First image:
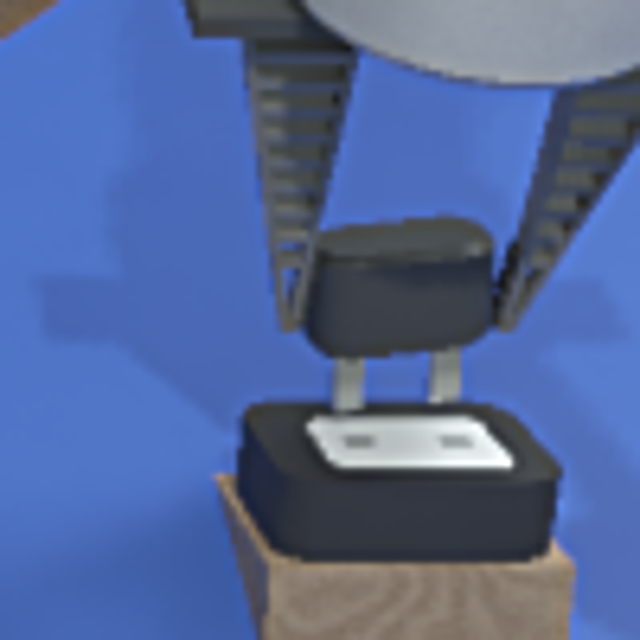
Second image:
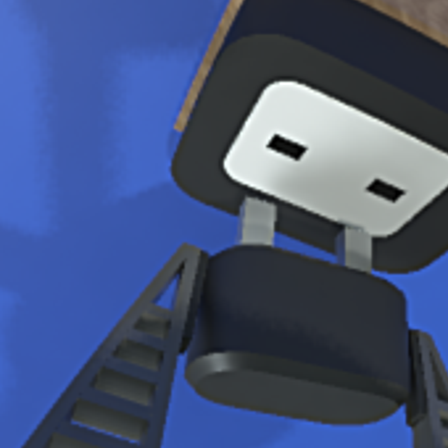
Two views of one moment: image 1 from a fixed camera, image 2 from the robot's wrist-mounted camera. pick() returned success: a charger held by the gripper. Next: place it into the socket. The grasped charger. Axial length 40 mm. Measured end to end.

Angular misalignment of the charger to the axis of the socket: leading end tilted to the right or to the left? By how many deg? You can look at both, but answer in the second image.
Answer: left, 7°
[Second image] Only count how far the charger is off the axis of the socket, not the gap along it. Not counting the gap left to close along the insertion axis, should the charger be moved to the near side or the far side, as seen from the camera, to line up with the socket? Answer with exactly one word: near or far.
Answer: near
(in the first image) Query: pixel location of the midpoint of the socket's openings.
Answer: [408, 442]
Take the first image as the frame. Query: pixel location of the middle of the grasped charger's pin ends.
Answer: [394, 403]
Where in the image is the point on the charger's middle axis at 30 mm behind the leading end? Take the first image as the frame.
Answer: [398, 277]
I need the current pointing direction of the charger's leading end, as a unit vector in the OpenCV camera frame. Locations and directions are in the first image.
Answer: [0.08, 0.85, 0.51]
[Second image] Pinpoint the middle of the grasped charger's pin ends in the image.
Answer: [307, 219]
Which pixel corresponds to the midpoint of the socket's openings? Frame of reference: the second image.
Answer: [337, 169]
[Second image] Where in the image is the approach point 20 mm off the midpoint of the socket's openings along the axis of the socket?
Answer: [321, 253]
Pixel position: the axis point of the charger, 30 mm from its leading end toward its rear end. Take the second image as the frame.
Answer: [300, 351]
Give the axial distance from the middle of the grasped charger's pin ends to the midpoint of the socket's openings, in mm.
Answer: 4.6 mm
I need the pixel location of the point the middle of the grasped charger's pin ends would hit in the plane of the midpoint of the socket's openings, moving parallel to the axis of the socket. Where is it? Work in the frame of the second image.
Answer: [311, 201]
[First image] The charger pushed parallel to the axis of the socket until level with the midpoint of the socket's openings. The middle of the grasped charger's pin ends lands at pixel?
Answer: [391, 423]
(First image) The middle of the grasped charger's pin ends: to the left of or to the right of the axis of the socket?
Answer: left
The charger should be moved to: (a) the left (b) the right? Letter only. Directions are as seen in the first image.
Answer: b
